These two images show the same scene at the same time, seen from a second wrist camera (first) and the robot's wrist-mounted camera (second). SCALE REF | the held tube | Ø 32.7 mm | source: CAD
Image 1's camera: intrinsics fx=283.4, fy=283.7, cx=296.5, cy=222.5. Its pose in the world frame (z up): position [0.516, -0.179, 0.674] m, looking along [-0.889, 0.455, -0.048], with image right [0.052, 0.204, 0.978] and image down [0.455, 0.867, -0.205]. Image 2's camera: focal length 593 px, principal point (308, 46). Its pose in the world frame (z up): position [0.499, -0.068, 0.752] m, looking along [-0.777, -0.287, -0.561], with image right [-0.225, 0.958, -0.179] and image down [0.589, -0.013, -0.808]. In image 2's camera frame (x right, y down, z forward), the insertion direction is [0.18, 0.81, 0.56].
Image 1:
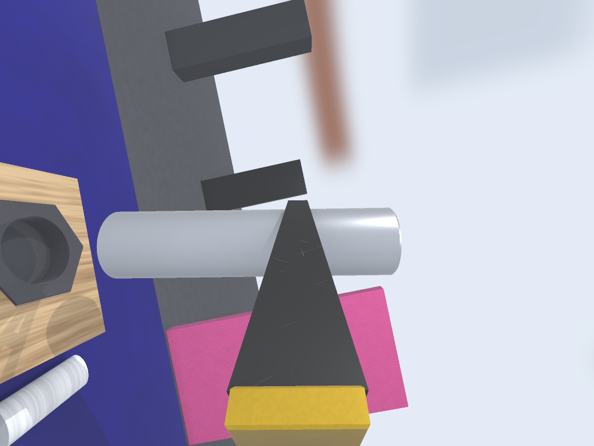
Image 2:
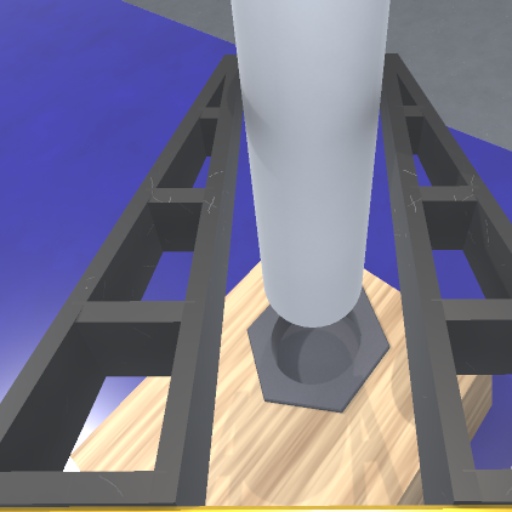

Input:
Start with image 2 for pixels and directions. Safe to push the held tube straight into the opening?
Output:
No. Tilt the held tube's tail end 8° left and 8° away from the camera, pivoting on its tip. Shift the held tube 5.1 mm left and 3.7 mm away from the camera. Then guide it straight in.
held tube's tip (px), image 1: (120, 244)
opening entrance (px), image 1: (39, 249)
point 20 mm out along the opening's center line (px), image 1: (77, 241)
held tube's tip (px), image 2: (312, 277)
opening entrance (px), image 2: (315, 336)
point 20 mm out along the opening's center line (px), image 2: (305, 306)
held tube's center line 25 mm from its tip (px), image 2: (312, 235)
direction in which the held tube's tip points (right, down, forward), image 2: [0.01, 0.76, 0.65]
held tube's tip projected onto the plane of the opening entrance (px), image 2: (331, 340)
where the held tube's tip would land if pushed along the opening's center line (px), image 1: (45, 260)
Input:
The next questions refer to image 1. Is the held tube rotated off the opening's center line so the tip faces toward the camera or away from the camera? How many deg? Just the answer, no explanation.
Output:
toward, 1°
